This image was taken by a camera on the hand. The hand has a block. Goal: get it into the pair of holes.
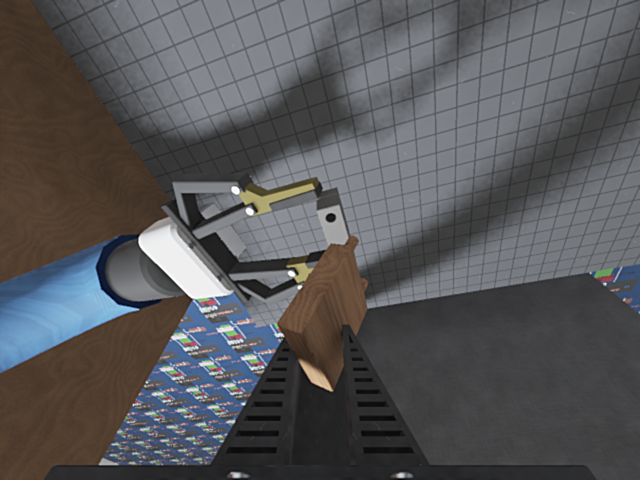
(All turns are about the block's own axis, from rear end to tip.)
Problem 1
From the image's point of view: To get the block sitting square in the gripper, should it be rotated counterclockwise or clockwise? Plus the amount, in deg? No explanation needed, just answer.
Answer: clockwise, 17°
